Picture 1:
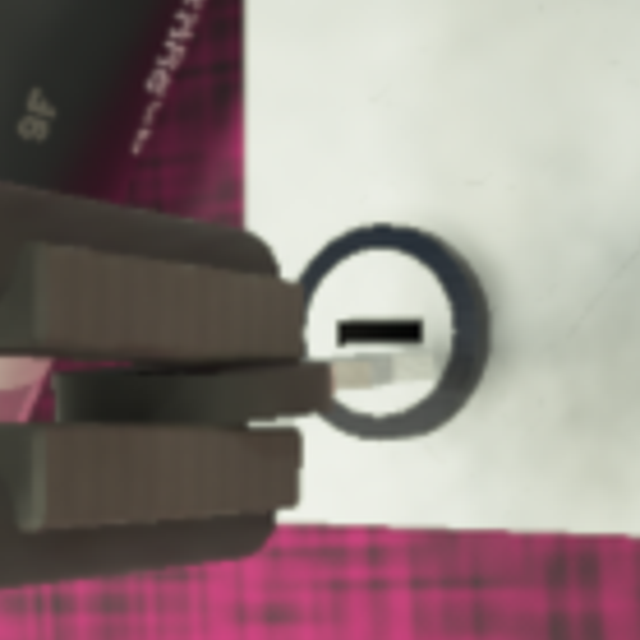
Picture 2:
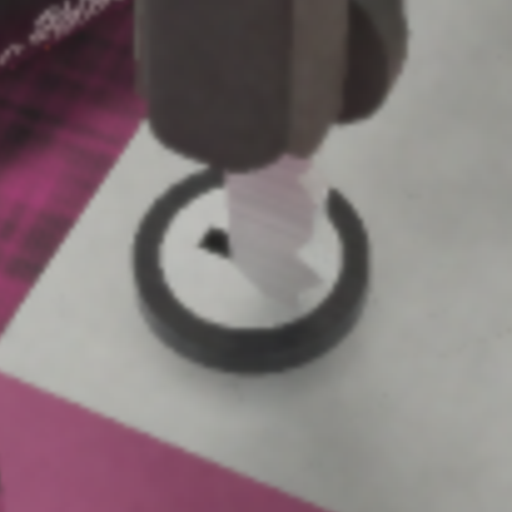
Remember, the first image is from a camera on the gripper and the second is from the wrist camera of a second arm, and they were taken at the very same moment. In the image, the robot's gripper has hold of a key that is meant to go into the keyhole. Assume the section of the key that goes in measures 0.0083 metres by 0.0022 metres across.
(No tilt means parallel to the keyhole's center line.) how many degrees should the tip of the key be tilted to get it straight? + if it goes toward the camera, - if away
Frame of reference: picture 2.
+3°
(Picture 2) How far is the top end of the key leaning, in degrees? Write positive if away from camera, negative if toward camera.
-3°
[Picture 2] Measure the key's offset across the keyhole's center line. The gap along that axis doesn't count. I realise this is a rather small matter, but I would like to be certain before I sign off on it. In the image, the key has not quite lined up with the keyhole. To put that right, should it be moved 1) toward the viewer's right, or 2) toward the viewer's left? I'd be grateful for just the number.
2
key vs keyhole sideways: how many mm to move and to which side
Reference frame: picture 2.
2.8 mm, left
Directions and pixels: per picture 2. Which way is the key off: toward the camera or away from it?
Toward the camera, 4.4 mm.
